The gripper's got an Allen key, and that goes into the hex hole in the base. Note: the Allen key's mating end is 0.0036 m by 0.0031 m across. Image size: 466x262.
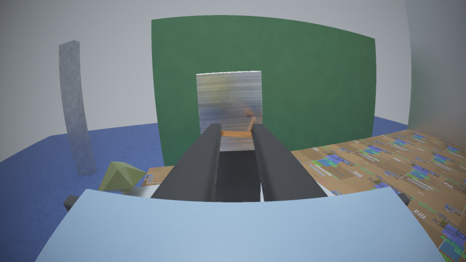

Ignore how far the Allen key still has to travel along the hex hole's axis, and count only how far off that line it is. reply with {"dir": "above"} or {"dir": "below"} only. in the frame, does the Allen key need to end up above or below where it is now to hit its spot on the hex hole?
{"dir": "above"}
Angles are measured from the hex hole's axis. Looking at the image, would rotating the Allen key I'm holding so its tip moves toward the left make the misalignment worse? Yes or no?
No
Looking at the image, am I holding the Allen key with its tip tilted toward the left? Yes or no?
No
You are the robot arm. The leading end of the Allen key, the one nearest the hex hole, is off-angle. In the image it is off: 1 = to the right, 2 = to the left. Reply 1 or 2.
1
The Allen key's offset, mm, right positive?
5 mm
